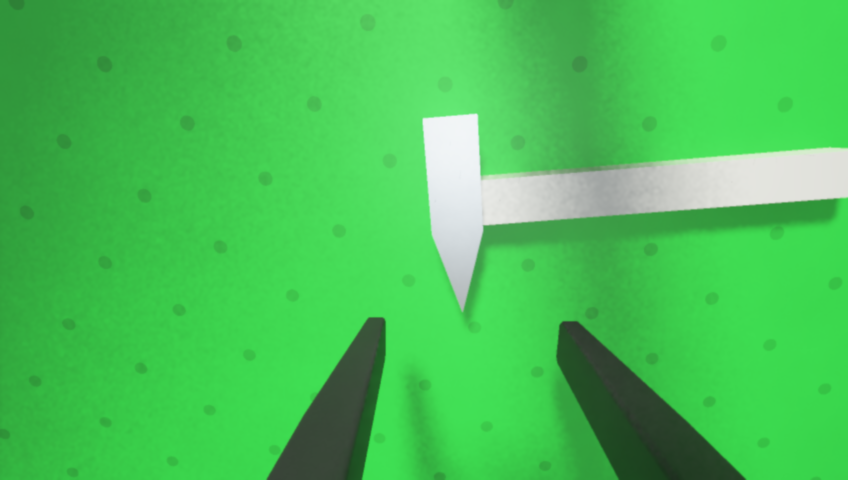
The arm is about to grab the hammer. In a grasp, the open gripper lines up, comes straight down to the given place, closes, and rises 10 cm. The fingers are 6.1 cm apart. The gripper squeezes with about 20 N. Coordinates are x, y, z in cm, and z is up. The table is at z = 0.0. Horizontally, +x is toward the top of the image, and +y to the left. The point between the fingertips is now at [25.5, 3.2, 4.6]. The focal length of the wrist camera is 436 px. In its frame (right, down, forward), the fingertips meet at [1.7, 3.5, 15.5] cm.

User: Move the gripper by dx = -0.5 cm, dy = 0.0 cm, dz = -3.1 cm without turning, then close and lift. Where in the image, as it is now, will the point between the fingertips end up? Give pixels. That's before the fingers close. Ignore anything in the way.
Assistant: [465, 315]

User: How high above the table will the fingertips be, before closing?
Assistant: 1.4 cm

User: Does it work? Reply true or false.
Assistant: true
